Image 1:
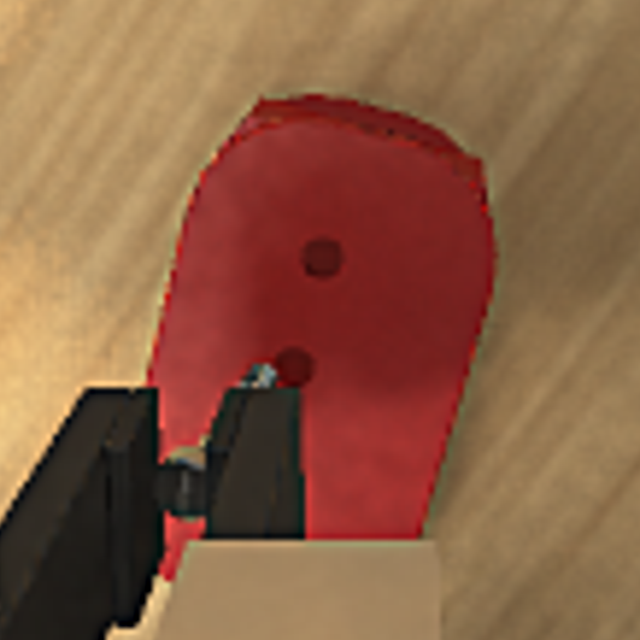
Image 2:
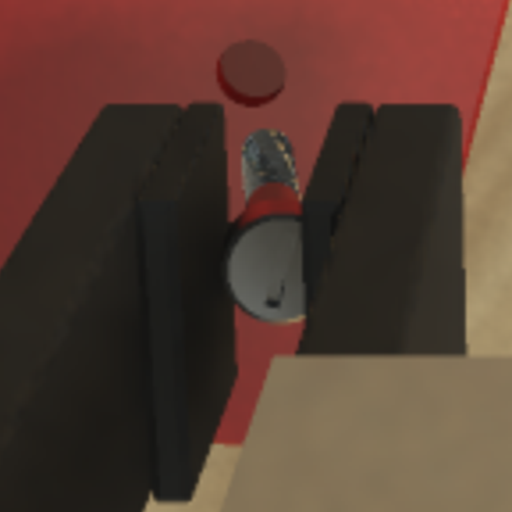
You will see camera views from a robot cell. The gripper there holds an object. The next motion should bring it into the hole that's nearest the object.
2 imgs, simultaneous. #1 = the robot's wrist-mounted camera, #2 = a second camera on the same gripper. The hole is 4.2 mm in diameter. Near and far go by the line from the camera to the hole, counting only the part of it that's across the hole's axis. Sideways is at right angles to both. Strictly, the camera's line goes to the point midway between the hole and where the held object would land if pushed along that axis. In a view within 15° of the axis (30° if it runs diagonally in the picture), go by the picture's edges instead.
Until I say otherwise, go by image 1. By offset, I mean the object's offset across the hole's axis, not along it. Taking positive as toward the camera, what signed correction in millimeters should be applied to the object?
-1 mm
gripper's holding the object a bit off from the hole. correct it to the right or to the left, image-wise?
to the right
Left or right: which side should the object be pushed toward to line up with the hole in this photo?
right
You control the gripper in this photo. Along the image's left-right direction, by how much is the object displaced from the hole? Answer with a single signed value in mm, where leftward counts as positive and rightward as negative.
+3 mm
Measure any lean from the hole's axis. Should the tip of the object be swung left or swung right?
It should be swung left.
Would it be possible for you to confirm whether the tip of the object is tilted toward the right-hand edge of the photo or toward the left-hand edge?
It is tilted toward the right-hand edge.
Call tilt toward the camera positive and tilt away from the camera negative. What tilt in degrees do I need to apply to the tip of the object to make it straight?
-8°
